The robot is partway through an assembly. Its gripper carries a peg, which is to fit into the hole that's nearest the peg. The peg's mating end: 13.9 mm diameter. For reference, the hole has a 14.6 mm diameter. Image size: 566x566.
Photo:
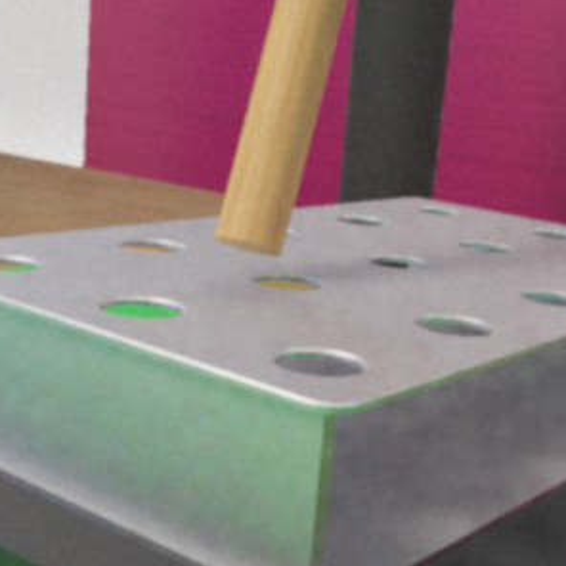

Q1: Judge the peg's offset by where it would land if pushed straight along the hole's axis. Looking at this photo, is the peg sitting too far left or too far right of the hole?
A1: It's sitting too far left.
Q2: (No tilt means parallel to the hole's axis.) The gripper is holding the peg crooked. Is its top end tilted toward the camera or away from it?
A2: away
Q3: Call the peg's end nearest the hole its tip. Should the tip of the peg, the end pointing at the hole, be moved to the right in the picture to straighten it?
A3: Yes
